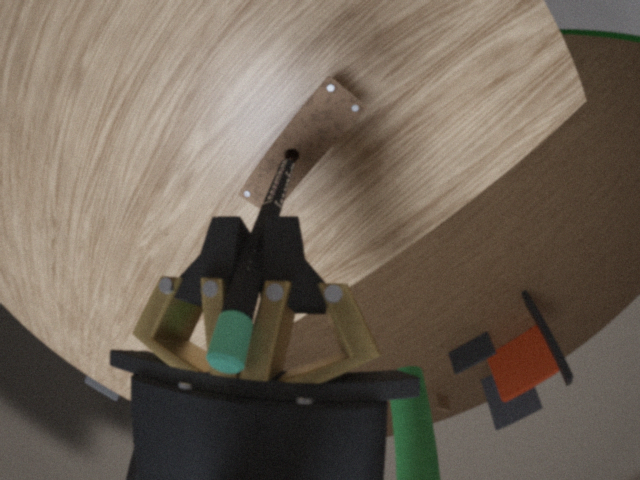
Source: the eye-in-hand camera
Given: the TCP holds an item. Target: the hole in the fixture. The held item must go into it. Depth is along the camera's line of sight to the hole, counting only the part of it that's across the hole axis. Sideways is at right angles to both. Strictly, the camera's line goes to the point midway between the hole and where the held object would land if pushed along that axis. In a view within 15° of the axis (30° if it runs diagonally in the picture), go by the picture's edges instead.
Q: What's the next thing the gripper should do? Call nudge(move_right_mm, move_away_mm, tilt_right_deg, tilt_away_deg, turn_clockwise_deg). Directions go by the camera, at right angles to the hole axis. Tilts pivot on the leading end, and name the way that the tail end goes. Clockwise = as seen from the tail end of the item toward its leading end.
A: nudge(0.3, -0.1, 0, 0, 0)
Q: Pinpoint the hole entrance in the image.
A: x=291, y=155
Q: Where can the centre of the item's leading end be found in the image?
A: x=290, y=158
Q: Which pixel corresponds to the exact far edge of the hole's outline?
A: x=289, y=162
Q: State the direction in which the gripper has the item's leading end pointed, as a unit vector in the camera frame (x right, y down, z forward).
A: [0.02, -0.58, 0.81]
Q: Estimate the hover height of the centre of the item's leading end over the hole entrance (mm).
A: 5 mm
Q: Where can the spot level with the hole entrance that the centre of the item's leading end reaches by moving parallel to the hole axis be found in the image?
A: x=291, y=155
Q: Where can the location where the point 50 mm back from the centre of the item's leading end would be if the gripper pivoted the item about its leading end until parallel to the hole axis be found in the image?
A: x=277, y=191
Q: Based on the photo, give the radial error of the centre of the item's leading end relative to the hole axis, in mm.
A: 0 mm
